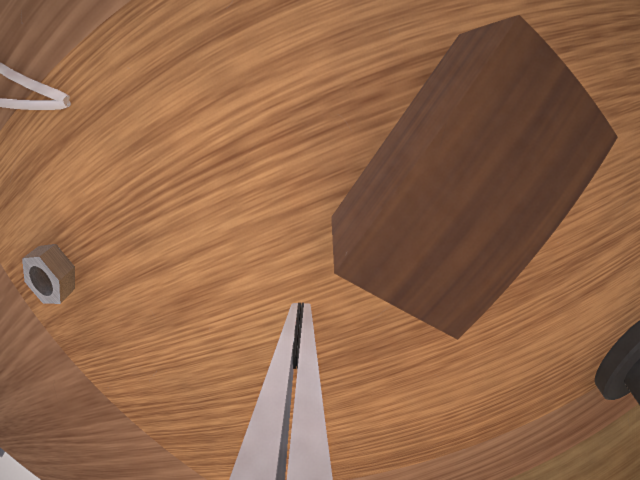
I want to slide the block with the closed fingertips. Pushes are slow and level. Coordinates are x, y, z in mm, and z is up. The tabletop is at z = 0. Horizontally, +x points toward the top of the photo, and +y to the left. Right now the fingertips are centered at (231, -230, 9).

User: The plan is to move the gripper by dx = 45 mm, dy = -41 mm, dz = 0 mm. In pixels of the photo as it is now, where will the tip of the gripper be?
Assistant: (395, 222)

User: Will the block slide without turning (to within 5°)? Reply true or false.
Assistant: true

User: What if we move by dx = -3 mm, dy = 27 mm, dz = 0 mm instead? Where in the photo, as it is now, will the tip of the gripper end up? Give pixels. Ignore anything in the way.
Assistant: (248, 311)
